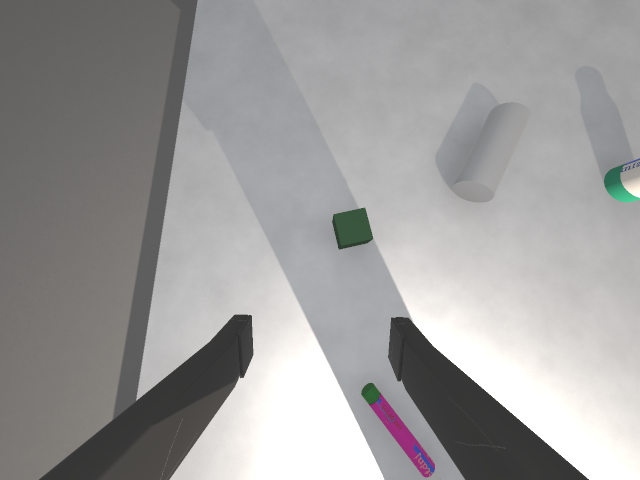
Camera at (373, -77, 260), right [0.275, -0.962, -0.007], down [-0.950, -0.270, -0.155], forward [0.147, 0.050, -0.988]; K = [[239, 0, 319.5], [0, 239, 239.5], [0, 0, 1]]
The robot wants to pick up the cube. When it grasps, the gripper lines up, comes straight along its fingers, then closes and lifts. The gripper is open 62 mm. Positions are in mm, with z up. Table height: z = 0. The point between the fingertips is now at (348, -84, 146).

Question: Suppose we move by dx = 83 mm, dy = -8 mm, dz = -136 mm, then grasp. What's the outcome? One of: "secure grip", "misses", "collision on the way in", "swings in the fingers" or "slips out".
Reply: secure grip

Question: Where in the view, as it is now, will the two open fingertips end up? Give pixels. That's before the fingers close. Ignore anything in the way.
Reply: (320, 228) and (378, 229)

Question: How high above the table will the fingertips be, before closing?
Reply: 11 mm
